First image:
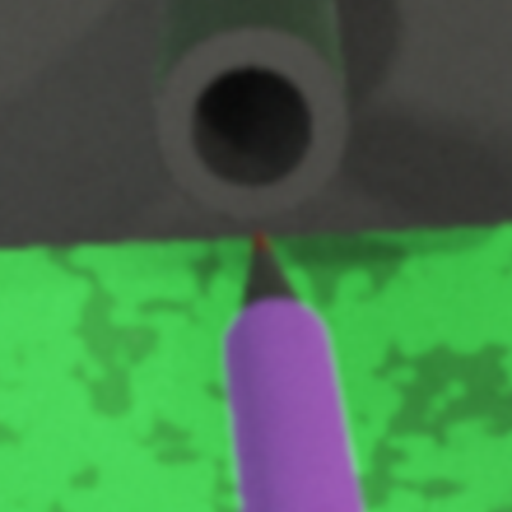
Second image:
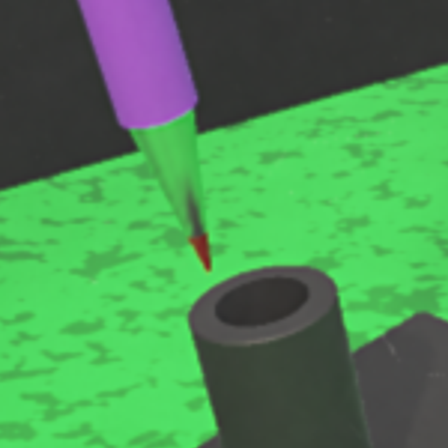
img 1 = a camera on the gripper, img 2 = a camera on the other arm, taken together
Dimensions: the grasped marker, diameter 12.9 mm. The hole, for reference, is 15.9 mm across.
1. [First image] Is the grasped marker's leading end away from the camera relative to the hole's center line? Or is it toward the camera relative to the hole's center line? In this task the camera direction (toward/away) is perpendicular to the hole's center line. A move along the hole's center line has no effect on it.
away

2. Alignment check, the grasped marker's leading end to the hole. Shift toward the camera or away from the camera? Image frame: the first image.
toward

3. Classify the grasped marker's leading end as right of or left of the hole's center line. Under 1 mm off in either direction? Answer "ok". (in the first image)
ok

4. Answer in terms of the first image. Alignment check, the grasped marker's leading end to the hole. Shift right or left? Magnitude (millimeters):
0.5 mm left
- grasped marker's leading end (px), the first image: [258, 235]
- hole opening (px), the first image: [251, 128]
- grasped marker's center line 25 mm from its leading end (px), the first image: [272, 327]
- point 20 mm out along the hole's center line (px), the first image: [253, 195]
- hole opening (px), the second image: [261, 301]
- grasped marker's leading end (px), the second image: [209, 270]
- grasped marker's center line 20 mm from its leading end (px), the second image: [175, 166]
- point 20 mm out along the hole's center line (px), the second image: [234, 191]
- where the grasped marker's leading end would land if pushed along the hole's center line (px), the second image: [211, 280]
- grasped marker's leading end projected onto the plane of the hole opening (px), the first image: [258, 229]

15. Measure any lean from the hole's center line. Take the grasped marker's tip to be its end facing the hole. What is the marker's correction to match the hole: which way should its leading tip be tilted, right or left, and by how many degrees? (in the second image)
Left, 3 degrees
